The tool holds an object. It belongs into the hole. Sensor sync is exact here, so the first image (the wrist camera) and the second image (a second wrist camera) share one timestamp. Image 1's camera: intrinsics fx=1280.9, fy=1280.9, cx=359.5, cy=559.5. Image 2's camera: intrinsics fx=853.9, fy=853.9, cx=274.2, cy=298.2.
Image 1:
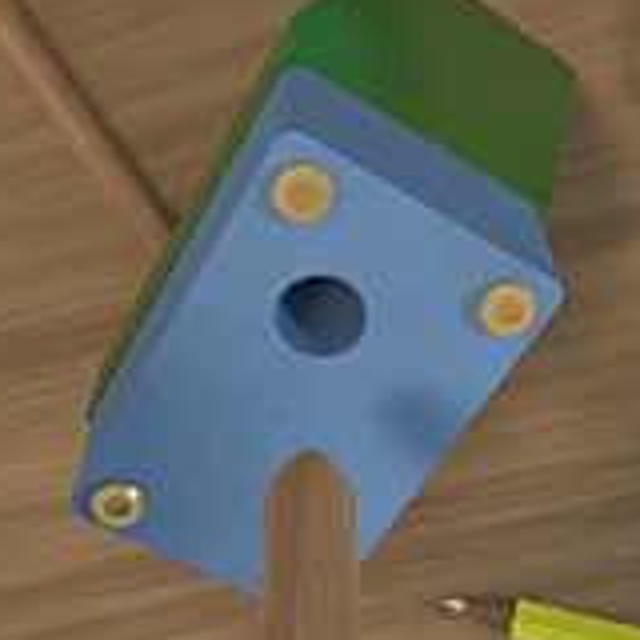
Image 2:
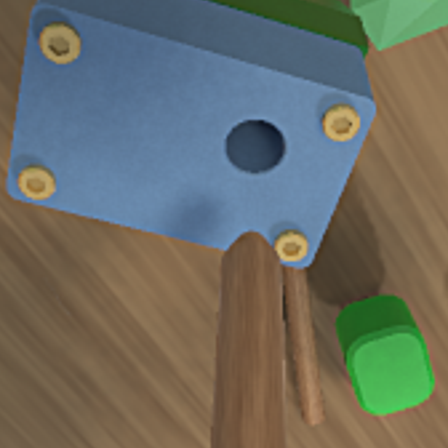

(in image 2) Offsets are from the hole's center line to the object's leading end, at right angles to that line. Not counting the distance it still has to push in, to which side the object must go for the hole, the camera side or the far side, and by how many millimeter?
To the far side, 0.7 mm.
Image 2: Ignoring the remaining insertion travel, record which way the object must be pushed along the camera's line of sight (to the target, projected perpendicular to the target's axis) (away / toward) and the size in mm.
Away, 0.7 mm
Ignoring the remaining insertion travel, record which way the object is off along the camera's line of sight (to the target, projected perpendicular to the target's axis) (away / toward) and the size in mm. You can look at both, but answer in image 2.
Toward, 0.7 mm
